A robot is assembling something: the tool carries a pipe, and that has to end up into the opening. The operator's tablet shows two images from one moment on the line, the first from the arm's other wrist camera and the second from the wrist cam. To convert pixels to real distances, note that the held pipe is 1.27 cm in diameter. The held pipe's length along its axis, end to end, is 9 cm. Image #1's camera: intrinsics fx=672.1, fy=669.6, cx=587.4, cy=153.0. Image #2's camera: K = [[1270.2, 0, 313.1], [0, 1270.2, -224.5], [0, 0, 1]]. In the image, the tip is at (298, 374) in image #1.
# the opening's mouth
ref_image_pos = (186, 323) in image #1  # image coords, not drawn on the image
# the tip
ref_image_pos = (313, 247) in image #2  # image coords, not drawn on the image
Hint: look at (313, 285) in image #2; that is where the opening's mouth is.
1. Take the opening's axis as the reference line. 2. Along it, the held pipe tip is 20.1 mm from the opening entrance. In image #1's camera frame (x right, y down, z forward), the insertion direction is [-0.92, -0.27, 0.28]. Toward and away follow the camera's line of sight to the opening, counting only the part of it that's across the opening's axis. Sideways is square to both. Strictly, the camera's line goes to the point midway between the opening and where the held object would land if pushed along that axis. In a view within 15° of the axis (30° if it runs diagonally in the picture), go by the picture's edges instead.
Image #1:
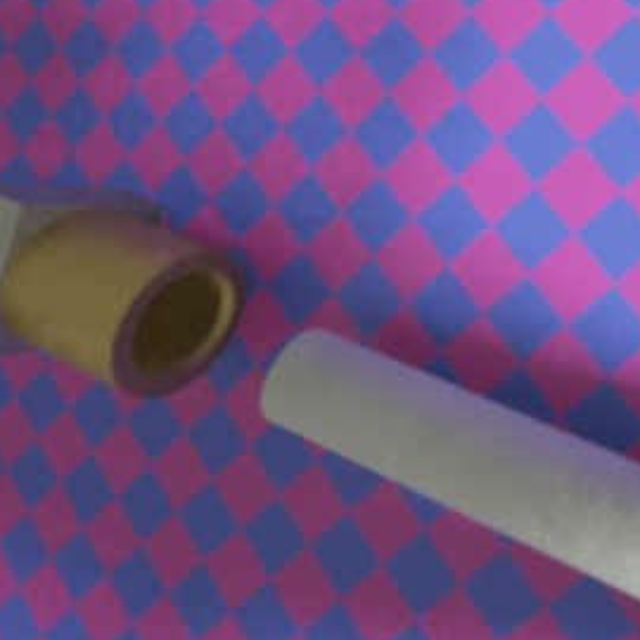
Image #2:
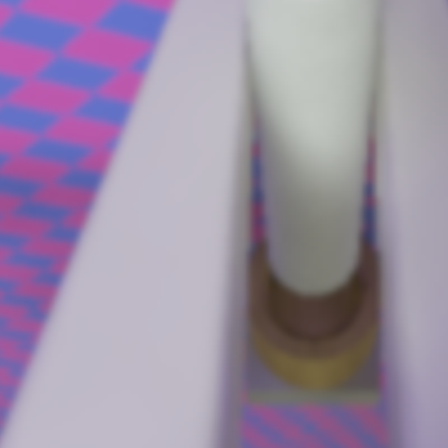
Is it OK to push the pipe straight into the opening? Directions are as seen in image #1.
Yes. It's lined up and straight, so slide it straight in.
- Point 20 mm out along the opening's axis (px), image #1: (298, 374)
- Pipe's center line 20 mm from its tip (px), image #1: (425, 431)
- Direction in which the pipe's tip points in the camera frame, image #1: [-0.92, -0.27, 0.28]
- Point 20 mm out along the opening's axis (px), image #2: (313, 246)
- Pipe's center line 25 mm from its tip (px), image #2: (313, 188)
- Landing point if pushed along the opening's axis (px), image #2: (313, 286)
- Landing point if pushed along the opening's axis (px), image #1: (185, 323)

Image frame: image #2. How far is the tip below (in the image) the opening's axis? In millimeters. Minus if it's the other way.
0.1

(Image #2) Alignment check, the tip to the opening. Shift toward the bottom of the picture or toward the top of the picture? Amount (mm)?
0.1 mm up
